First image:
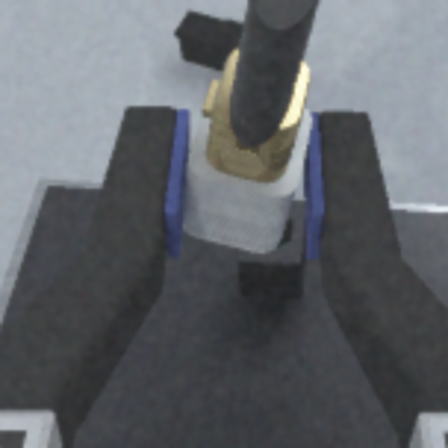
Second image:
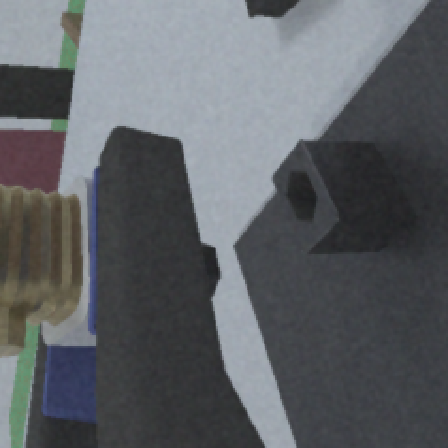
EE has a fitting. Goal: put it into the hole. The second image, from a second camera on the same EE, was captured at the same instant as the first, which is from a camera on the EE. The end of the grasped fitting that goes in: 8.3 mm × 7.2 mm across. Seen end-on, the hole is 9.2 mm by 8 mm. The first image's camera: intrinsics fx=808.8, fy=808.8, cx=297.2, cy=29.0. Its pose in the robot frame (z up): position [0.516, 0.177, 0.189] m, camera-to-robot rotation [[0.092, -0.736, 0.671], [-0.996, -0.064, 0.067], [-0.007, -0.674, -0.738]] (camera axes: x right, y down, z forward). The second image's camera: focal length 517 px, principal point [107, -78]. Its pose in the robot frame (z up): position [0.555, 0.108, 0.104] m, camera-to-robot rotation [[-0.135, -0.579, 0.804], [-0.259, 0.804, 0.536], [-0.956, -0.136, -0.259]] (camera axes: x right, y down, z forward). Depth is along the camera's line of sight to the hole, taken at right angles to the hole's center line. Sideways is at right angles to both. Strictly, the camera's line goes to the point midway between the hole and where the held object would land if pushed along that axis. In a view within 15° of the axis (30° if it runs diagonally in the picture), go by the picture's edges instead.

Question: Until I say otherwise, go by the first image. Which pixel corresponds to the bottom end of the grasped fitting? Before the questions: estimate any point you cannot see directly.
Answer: [233, 219]
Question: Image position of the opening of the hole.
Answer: [272, 229]
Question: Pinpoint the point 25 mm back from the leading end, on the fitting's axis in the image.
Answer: [251, 140]
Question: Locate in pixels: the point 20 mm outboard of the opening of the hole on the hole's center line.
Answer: [269, 177]
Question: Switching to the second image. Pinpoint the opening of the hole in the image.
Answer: [300, 195]
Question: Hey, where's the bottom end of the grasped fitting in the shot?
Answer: [207, 268]
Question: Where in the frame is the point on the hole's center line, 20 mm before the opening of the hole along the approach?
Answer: [202, 195]
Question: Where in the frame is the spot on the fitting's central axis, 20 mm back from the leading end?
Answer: [98, 259]
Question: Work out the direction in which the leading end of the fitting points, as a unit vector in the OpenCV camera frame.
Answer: [0.90, 0.29, 0.33]
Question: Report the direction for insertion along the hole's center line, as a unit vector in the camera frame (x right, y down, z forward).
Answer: [0.96, 0.14, 0.26]
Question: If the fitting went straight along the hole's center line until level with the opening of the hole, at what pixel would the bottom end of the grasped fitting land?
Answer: [309, 264]
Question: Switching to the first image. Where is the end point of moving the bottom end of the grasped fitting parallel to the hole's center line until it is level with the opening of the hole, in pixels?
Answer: [240, 268]
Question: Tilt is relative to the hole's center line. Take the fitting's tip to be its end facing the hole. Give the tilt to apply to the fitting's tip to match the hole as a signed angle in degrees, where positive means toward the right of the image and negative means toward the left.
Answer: +10.3°
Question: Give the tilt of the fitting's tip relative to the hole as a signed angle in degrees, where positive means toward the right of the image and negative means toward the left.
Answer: -10.3°
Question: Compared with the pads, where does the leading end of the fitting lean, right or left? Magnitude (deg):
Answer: 6.3° left
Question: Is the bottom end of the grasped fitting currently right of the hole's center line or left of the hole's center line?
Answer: left
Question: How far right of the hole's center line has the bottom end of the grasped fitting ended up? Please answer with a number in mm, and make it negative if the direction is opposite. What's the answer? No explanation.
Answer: -7.3
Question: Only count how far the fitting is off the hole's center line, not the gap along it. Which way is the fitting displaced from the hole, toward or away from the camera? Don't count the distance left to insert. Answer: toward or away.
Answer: toward
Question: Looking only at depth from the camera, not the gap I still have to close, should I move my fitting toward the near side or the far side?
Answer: Toward the far side.
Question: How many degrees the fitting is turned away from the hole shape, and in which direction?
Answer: 5.8° clockwise
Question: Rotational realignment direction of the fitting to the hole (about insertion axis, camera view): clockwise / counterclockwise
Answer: counterclockwise
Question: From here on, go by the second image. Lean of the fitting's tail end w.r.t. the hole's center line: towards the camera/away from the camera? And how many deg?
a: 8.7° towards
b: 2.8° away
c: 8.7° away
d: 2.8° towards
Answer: a
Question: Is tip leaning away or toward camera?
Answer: away
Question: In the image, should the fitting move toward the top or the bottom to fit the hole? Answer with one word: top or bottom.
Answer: top
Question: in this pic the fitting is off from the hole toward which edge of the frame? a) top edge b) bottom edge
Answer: b
